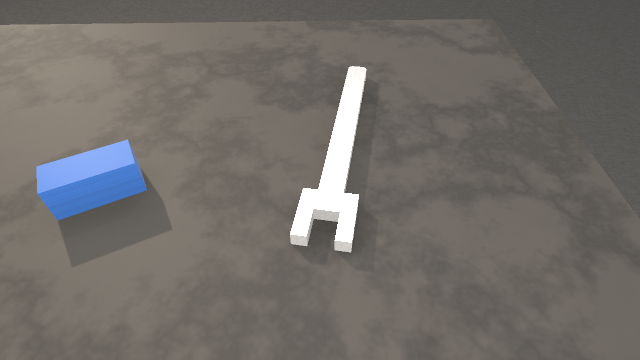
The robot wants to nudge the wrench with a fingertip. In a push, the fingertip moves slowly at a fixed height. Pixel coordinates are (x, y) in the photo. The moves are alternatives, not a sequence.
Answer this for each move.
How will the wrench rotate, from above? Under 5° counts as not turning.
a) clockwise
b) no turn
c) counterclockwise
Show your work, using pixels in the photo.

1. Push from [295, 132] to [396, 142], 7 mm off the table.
Center of mass: [341, 145]
Looking along the push, its line passes 12 mm left of the center of mass.
Pushing on the left turns it clockwise.
Answer: a

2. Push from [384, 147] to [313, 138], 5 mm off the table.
Center of mass: [341, 145]
Looking along the push, its line passes 6 mm right of the center of mass.
Pushing on the right turns it counterclockwise.
Answer: c

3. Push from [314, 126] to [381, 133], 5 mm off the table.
Center of mass: [341, 145]
Looking along the push, its line passes 26 mm left of the center of mass.
Pushing on the left turns it clockwise.
Answer: a
